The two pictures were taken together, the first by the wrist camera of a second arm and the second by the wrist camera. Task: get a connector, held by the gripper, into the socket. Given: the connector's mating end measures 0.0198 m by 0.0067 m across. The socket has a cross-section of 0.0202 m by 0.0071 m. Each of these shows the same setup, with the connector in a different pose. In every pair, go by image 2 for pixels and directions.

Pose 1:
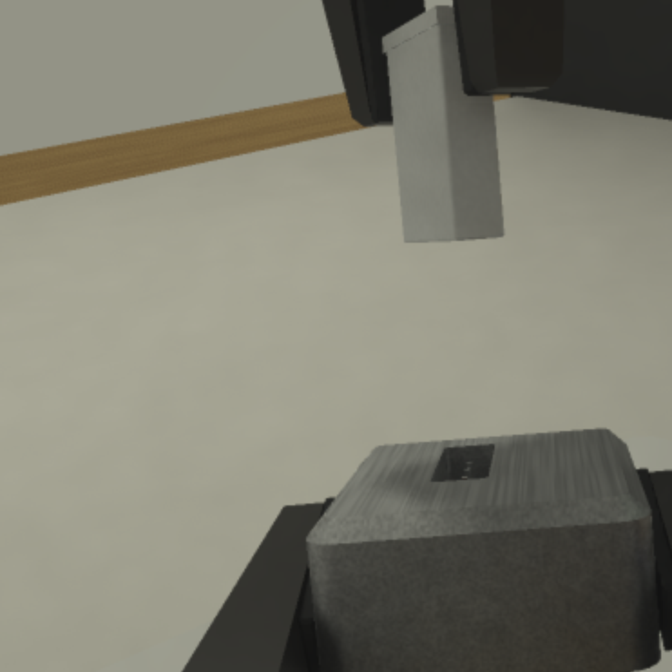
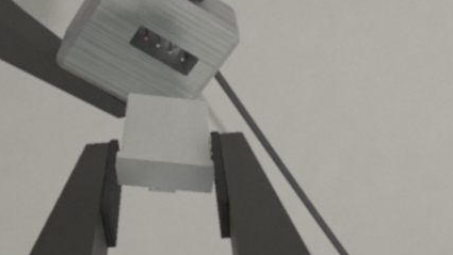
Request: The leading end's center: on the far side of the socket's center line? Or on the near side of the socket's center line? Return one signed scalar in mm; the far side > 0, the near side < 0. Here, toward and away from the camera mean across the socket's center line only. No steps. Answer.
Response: 1.4
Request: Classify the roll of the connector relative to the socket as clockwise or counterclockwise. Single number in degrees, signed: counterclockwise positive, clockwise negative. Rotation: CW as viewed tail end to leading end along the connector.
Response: 26
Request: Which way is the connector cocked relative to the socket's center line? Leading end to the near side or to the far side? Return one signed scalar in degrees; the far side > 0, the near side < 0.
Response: 0
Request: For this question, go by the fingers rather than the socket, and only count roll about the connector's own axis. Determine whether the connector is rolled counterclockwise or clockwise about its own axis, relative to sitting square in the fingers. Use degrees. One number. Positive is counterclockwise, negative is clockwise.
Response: -11
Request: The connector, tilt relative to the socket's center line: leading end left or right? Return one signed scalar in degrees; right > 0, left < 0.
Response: 0
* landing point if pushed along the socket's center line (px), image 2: (167, 55)

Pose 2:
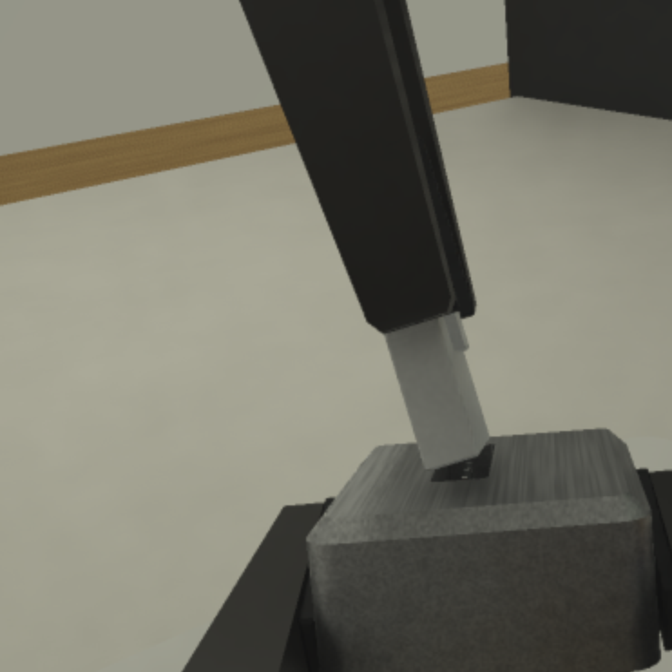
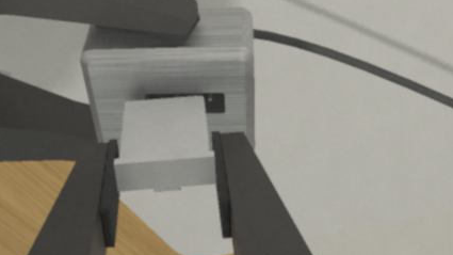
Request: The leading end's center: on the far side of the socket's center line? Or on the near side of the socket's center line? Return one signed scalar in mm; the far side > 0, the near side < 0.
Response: 0.8
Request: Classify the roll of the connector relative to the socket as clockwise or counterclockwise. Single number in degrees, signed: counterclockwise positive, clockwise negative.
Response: 0
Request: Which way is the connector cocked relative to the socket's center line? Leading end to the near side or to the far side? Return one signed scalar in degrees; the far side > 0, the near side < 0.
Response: 13
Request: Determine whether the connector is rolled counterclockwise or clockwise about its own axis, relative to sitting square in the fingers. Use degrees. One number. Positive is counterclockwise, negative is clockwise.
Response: 0
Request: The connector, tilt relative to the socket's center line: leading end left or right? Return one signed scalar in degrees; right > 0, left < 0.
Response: -4
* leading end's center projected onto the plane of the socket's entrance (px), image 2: (165, 104)

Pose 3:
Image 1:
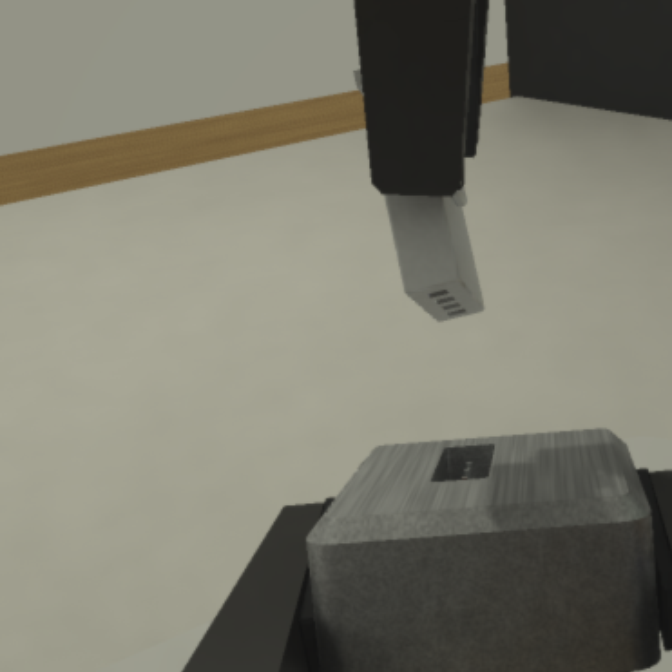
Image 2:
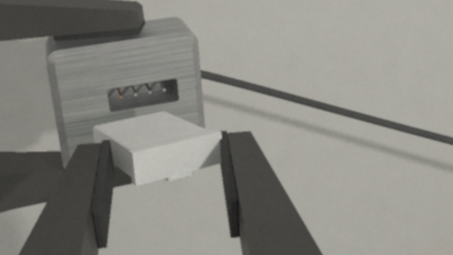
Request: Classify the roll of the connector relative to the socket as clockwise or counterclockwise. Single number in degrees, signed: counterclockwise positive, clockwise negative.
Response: -3
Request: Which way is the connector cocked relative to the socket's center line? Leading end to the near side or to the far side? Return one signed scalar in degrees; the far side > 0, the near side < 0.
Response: 5
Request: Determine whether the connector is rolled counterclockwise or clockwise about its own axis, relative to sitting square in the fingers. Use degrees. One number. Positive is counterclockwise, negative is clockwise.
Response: 1
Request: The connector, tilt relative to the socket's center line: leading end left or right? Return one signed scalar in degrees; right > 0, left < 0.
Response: -17
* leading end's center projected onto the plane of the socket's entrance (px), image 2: (120, 99)

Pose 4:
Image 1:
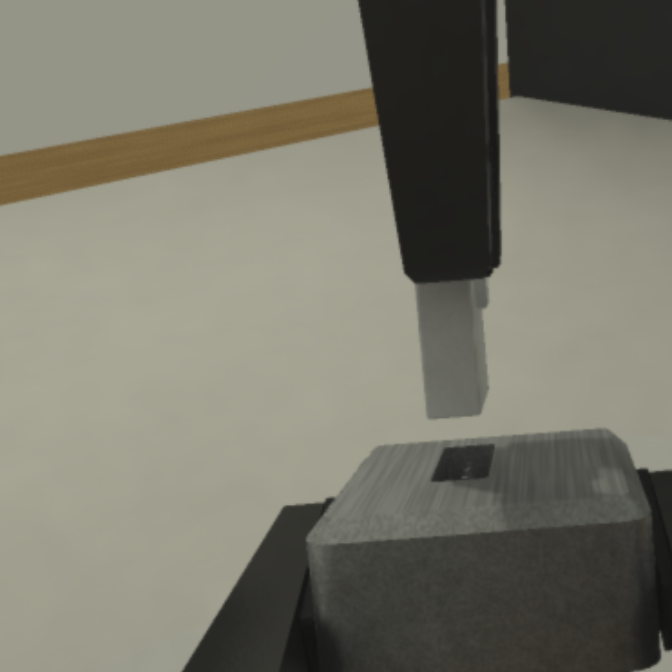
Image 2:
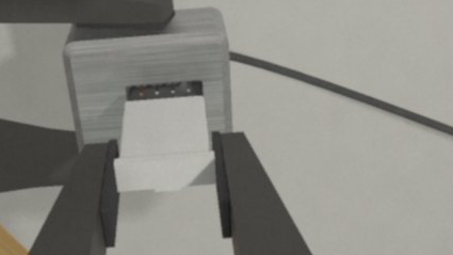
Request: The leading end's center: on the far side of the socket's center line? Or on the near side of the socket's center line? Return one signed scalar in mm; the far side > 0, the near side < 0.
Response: 0.0
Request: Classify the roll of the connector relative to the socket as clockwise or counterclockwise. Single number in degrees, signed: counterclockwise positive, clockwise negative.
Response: 0
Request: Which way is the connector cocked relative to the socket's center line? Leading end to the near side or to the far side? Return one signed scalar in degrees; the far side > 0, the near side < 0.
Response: 0
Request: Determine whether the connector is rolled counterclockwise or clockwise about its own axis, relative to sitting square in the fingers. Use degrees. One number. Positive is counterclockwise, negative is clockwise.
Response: 0
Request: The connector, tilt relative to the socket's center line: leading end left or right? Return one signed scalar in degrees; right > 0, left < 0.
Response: 0
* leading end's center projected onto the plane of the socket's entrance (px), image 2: (164, 95)
